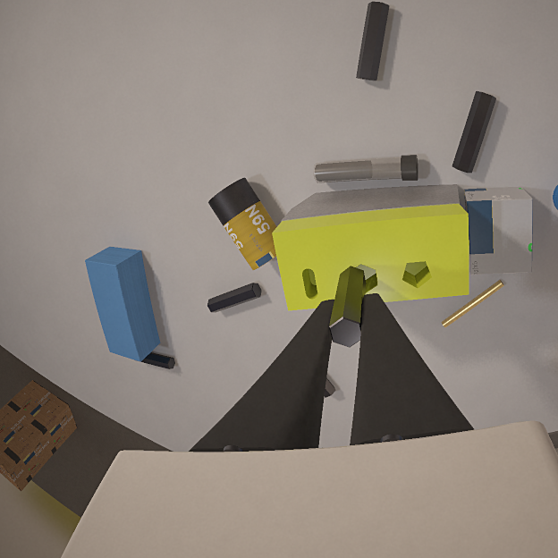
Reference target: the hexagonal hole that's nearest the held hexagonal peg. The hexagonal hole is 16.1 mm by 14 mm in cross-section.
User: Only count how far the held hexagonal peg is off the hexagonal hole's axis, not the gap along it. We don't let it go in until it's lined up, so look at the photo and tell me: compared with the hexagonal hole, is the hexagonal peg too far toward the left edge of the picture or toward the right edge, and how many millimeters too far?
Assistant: Toward the left edge, 5.0 mm
